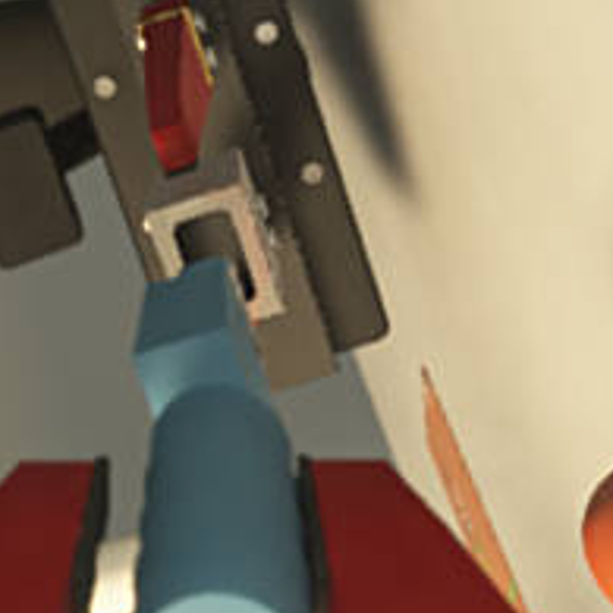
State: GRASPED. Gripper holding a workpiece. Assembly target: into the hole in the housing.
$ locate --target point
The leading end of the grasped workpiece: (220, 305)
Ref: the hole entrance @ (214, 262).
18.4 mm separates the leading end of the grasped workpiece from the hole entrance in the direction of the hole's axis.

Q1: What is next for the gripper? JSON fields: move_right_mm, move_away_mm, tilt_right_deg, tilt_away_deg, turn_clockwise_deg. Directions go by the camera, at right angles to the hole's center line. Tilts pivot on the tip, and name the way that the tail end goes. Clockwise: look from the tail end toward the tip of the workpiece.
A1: {"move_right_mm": -0.8, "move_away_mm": 0.0, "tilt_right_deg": 0, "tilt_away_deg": 0, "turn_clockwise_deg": 0}

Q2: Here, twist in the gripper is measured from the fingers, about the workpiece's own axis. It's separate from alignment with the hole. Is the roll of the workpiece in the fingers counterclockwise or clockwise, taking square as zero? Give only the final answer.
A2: counterclockwise

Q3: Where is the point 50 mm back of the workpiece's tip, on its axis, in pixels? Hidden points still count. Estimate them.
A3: (221, 505)

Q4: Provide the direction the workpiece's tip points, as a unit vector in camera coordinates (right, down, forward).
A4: [0.02, -0.18, 0.98]

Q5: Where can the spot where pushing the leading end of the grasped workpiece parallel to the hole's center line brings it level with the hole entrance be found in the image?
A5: (220, 262)
